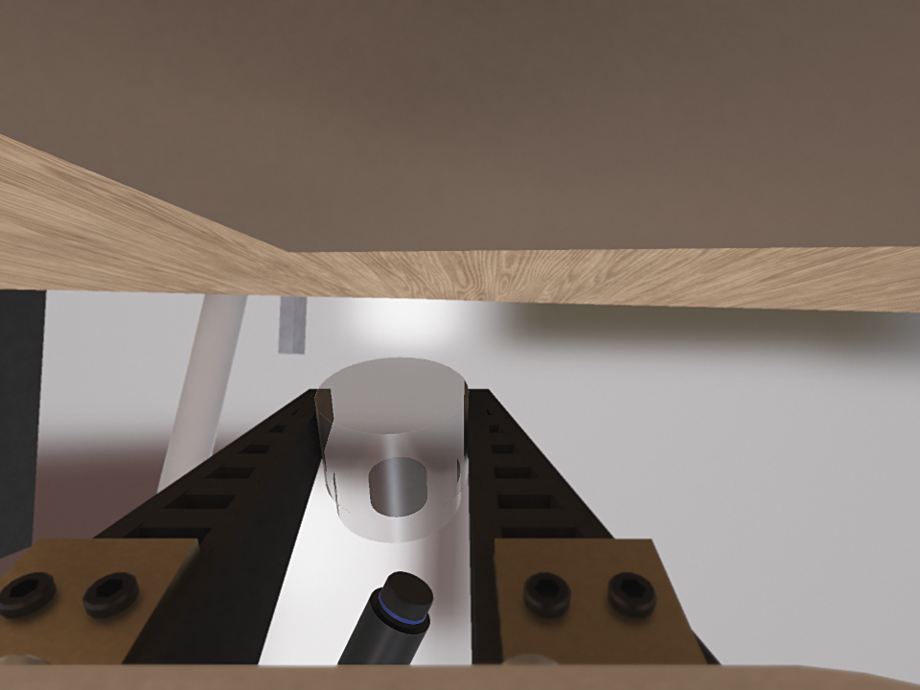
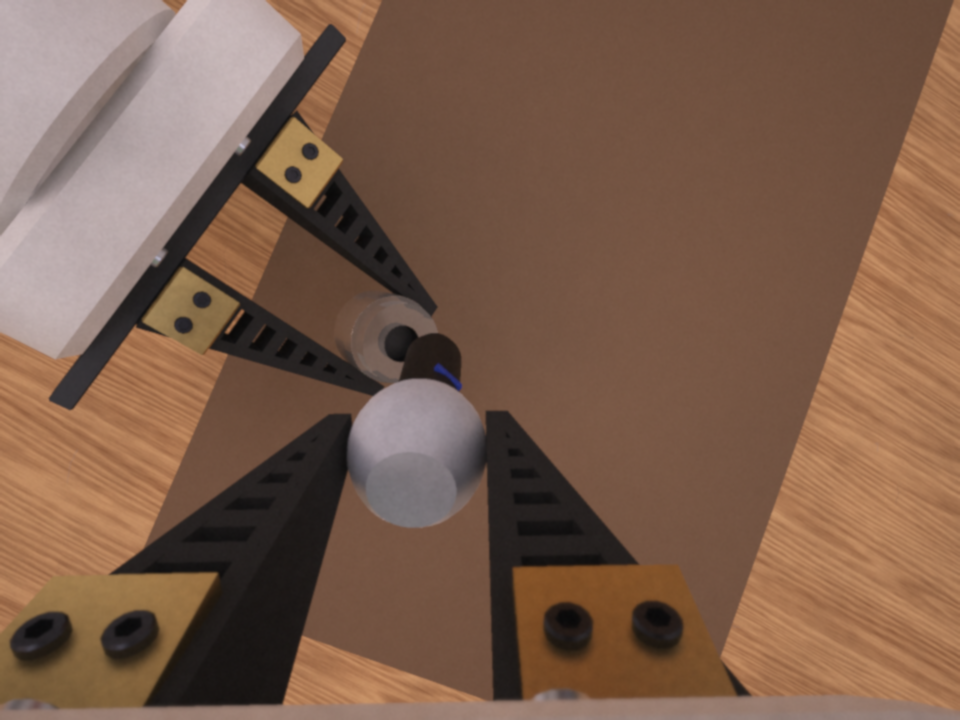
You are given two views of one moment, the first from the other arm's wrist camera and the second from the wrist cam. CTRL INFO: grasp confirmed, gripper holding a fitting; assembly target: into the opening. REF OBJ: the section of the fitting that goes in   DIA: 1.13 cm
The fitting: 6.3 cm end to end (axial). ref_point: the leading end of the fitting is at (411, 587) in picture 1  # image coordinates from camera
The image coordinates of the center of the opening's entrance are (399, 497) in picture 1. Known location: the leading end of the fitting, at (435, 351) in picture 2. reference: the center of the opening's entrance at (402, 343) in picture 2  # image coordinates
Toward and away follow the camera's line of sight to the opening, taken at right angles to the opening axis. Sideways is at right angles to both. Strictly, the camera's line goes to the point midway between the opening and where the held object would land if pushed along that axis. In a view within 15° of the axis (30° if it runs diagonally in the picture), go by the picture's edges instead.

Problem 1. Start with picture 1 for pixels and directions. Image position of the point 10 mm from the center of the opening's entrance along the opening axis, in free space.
(401, 534)

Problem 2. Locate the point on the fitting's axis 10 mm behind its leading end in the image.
(392, 625)

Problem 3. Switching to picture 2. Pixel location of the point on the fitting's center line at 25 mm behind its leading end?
(428, 392)

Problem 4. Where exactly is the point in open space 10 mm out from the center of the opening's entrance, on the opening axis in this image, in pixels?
(415, 350)

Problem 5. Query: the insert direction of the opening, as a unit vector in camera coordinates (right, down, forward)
[-0.49, -0.20, 0.85]

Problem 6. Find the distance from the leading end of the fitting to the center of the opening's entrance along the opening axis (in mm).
23.8

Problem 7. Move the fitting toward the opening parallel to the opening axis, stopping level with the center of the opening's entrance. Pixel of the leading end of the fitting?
(401, 336)

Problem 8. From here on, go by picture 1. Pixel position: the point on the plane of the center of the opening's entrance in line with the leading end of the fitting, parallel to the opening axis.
(406, 501)

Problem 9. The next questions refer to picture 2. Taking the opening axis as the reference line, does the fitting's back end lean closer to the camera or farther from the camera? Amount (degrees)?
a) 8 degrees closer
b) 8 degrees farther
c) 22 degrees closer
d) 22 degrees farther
c

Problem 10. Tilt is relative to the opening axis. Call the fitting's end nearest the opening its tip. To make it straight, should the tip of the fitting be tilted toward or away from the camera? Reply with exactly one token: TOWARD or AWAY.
TOWARD

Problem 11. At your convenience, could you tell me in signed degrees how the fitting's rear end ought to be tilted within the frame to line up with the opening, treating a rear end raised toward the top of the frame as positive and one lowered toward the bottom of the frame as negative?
+22°

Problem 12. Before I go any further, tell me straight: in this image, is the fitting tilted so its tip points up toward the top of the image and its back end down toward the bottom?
Yes

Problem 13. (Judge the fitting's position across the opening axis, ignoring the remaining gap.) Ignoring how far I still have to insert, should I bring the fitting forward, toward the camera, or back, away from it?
I should bring it back.

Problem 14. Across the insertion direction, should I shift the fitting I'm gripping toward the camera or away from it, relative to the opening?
I should shift it away from the camera.

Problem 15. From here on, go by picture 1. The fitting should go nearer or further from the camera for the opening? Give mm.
Further, 1.6 mm.

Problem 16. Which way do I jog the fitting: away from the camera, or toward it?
away
